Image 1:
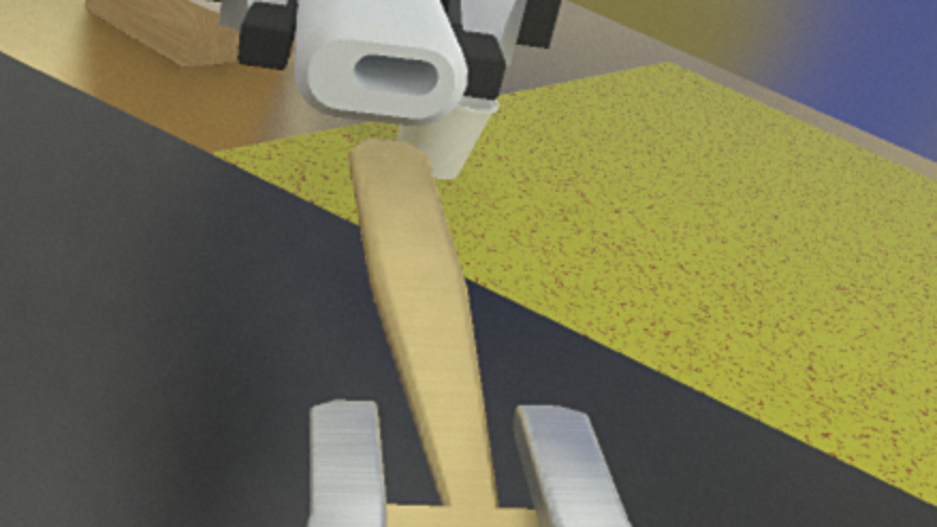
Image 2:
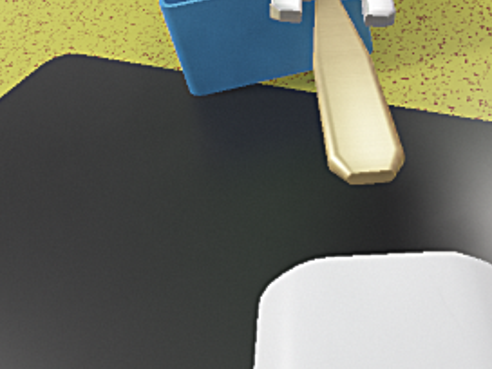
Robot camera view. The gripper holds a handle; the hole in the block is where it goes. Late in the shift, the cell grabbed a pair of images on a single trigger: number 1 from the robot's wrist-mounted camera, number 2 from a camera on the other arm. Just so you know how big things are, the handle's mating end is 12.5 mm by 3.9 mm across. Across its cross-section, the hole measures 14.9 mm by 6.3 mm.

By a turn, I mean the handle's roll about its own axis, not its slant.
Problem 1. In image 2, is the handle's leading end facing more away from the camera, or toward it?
toward

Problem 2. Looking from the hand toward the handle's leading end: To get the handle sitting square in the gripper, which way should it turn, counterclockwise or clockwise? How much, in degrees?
counterclockwise, 5.2°

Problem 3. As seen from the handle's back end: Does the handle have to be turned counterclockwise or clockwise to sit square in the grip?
counterclockwise
